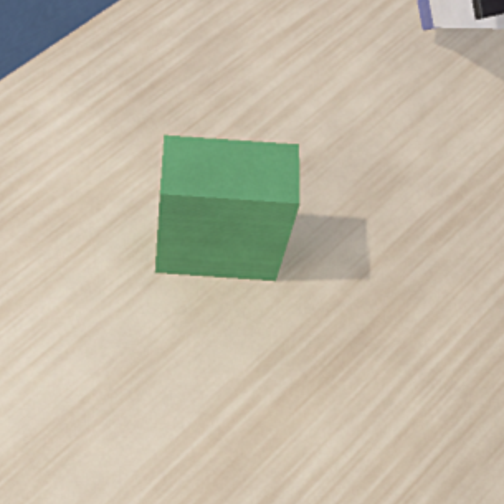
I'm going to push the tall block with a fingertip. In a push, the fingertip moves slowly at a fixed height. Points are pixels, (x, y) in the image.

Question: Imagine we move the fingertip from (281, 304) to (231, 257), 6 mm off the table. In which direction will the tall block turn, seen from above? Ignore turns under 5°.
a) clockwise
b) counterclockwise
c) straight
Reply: b
